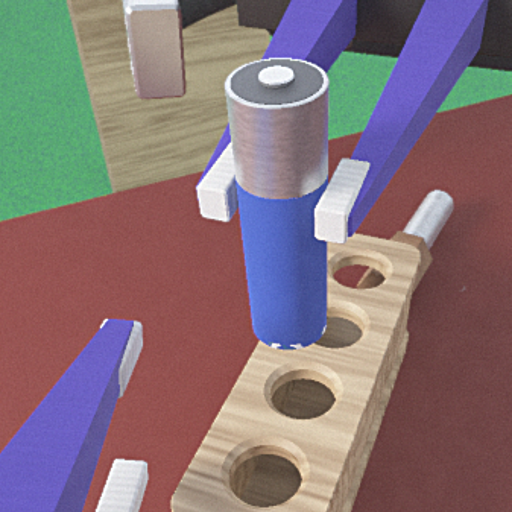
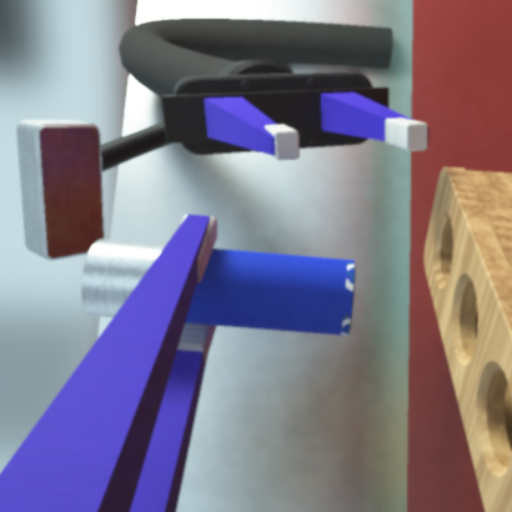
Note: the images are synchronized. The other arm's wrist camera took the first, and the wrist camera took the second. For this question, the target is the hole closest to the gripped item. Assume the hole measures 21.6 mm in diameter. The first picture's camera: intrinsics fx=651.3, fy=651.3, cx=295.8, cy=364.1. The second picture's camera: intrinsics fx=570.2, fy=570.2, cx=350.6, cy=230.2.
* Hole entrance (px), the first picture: [303, 389]
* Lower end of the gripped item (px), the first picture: [289, 323]
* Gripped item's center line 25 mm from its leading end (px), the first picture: [286, 254]
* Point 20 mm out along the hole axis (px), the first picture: [303, 345]
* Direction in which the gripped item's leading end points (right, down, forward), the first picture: [0.03, 0.65, 0.76]
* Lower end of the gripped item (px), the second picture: [351, 297]
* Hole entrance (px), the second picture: [463, 318]
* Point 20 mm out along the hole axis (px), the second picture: [393, 316]
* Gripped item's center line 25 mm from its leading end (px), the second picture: [261, 290]
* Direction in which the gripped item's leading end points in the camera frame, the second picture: [1.00, 0.09, 0.04]
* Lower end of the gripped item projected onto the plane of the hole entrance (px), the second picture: [462, 302]
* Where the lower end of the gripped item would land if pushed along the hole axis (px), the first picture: [291, 396]
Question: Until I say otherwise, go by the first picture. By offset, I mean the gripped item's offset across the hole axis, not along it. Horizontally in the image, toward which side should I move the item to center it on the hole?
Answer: The right.
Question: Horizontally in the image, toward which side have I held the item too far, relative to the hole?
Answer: The left.
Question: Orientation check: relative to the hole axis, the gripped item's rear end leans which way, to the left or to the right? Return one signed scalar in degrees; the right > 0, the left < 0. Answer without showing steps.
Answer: -1
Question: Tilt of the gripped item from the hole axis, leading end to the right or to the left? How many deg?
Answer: Right, 1°
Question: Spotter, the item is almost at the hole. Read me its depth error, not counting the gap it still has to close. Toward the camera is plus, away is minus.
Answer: +2.9 mm
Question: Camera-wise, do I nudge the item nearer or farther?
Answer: farther
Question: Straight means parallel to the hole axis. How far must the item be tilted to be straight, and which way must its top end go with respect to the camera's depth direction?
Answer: 3 degrees, top end away from the camera
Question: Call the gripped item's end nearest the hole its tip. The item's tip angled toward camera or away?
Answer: away
